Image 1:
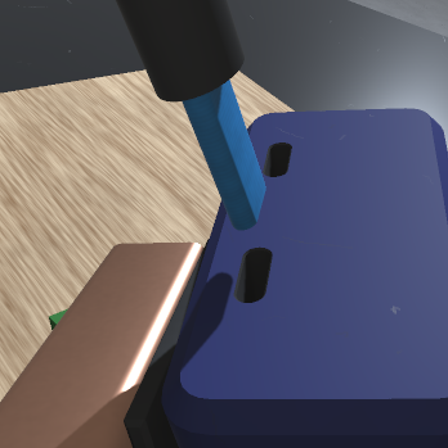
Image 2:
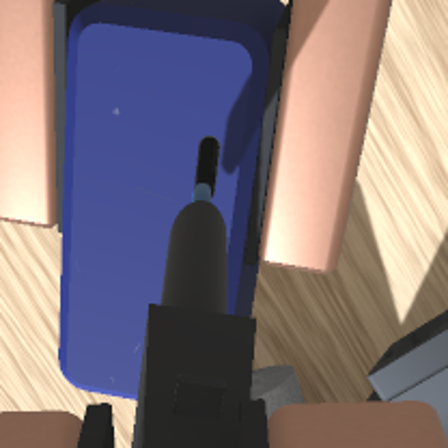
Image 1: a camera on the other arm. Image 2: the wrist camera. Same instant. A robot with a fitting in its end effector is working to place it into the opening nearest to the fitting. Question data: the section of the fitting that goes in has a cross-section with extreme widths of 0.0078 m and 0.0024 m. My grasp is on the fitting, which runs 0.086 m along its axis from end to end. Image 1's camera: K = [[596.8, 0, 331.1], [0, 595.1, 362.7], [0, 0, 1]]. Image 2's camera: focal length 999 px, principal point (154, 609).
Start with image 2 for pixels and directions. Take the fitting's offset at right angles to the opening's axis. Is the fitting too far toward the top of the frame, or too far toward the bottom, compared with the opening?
Too far toward the bottom
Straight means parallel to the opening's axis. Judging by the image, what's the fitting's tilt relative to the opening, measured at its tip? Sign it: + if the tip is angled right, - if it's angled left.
-9.8°
